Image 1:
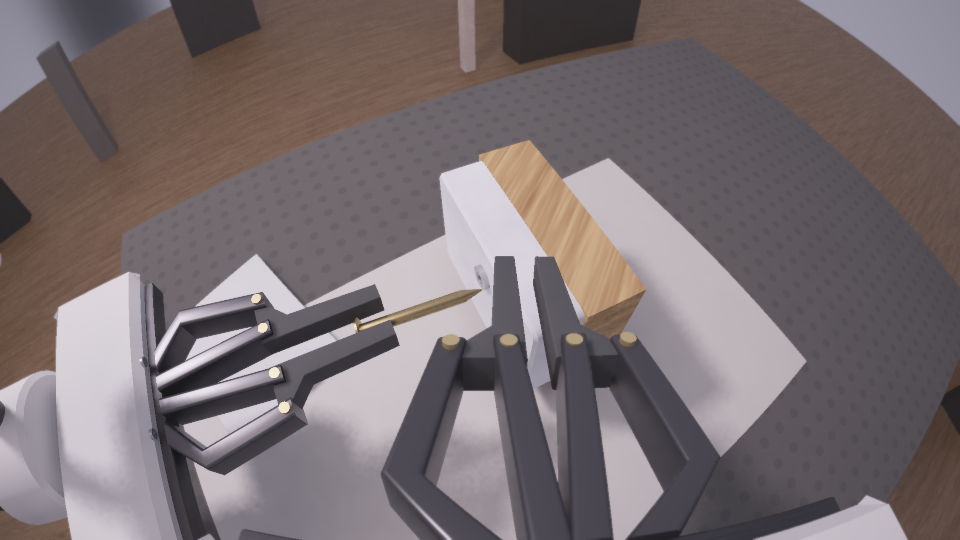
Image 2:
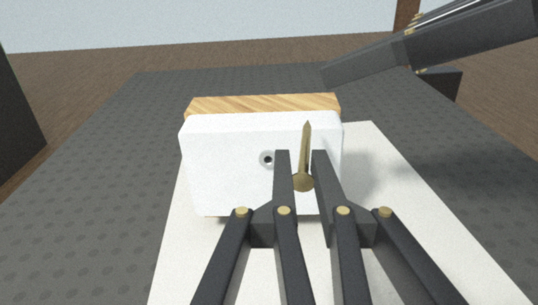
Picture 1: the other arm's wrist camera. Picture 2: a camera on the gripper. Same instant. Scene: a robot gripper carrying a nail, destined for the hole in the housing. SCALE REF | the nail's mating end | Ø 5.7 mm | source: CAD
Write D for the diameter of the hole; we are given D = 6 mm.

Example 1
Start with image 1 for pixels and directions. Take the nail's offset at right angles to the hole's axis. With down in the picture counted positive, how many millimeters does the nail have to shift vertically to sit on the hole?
-5.3 mm
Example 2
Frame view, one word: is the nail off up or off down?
down
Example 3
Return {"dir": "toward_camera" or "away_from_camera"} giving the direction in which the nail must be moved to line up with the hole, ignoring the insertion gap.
{"dir": "away_from_camera"}
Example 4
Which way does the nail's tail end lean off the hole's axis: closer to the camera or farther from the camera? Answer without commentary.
farther
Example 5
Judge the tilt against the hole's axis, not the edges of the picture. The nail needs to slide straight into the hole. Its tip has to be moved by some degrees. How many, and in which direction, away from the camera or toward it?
10 degrees, away from the camera.
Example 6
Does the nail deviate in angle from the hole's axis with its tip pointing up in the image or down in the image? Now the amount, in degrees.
down, 2°
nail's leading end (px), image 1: [481, 289]
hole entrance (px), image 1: [479, 278]
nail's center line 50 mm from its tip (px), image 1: [370, 327]
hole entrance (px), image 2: [268, 160]
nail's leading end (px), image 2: [307, 120]
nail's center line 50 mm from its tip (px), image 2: [302, 175]
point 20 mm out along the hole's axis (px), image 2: [267, 176]
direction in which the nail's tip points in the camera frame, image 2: [0.14, -0.64, 0.76]
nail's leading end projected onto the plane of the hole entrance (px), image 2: [306, 113]
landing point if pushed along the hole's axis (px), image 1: [504, 280]
